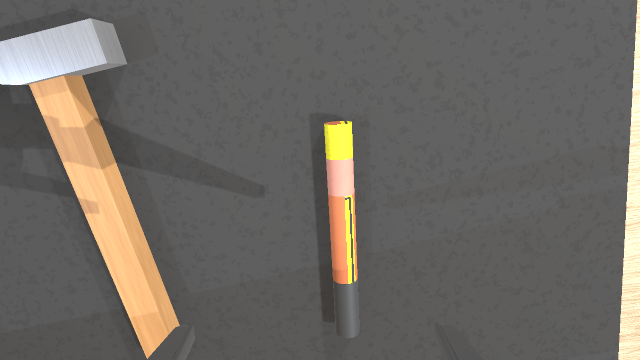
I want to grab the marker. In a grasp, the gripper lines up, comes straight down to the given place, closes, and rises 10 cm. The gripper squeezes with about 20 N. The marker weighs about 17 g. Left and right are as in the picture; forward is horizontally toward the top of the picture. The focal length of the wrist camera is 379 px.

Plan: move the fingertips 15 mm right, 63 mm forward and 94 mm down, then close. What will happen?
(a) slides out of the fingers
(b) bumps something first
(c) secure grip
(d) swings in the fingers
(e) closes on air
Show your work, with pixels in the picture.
Open fingertips: [259, 134] and [419, 134]
Their height above the table: 6 mm
Way in: clear.
The fingers overlap it by 11 mm from their tips.
Width at the pads: 15 mm
Once gripped, the pads press on it head-on.
Weight: about 17 g
Center of mass: [343, 235], 63 mm horizontally from the middle of where it's gripped
The pads can hold that.
Answer: c

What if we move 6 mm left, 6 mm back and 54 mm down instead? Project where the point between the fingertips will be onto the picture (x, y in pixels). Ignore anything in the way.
[304, 274]

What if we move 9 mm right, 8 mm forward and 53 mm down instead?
[331, 251]
